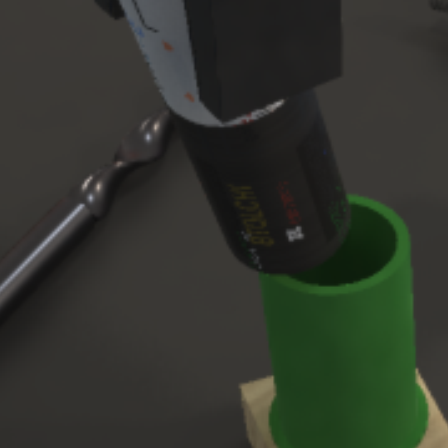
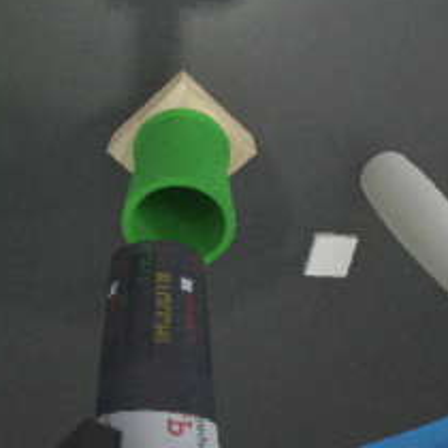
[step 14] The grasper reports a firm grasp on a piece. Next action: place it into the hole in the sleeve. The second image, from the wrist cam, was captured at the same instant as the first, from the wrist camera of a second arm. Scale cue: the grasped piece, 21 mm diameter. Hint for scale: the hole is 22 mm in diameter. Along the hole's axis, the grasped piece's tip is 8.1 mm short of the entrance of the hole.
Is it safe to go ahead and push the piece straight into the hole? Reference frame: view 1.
No. Swing the piece's back end 8 deg right and 15 deg farther from the camera, pivoting on its tip. Shift the piece 7 mm right and 3 mm farther from the camera. Then push it straight in.
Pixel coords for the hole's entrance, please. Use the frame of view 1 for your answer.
[332, 242]
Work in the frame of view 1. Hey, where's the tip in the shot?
[287, 222]
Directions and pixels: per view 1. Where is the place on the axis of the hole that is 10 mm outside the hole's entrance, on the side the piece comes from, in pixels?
[328, 196]
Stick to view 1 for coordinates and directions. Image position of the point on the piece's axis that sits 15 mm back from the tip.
[268, 168]
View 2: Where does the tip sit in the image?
[158, 266]
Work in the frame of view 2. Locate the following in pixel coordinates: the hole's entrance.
[178, 225]
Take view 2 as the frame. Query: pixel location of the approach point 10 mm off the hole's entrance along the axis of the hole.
[177, 249]
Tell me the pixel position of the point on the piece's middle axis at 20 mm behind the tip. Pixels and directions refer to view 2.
[156, 342]
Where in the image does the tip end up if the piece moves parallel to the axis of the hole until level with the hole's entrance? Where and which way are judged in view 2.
[160, 247]
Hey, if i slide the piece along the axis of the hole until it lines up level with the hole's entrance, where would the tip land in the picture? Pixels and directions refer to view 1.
[292, 259]
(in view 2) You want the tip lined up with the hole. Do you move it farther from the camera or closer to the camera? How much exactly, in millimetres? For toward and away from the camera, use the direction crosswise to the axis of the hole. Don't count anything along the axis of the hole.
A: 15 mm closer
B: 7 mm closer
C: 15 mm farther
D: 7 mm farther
B
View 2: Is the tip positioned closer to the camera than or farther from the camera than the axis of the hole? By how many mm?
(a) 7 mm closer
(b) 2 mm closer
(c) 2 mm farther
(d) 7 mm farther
d
